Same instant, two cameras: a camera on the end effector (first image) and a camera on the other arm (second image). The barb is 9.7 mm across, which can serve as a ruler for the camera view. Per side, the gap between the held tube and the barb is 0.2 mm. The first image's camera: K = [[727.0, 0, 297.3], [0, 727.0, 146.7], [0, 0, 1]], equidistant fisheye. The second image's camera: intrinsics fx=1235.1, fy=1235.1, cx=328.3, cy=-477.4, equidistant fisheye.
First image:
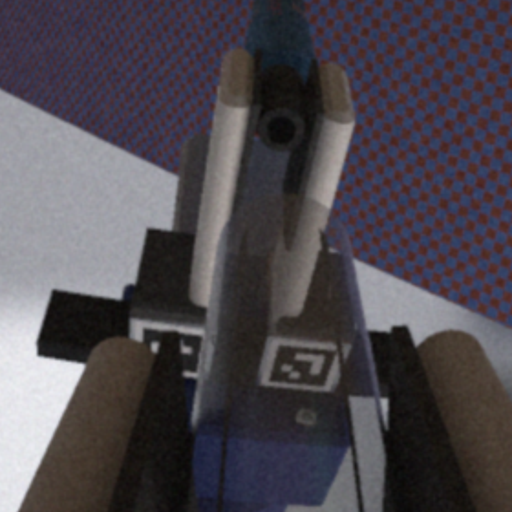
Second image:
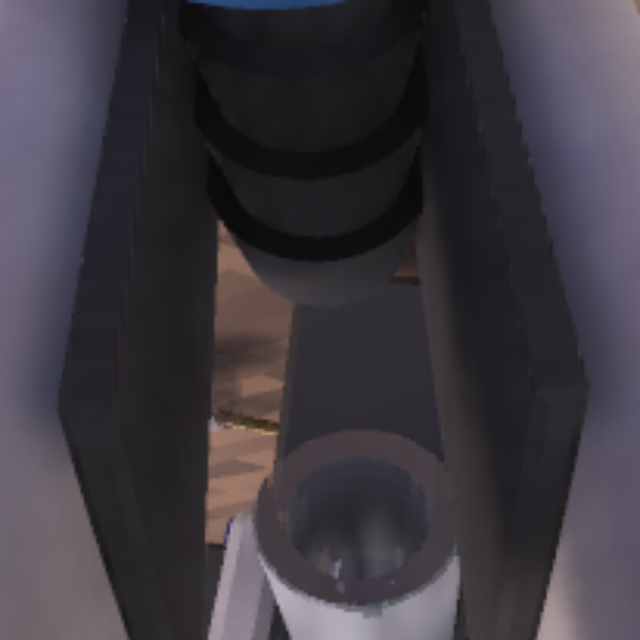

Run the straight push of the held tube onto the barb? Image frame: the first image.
Yes. It's lined up and straight, so guide it straight on.
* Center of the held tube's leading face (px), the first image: (283, 253)
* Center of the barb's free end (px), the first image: (281, 130)
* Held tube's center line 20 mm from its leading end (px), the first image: (286, 363)
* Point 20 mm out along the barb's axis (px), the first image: (282, 179)
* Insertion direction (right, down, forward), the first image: [-0.03, -0.36, 0.93]
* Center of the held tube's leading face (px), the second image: (358, 516)
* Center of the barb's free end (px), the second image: (326, 238)
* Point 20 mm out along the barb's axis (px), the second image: (345, 407)
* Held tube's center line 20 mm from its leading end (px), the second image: (367, 586)
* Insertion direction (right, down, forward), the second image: [-0.05, -0.91, -0.42]
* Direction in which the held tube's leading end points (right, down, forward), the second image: [-0.06, -0.91, -0.42]
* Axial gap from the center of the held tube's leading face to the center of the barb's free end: 40.3 mm
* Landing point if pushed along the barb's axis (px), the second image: (326, 240)
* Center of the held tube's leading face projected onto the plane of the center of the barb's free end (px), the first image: (281, 130)
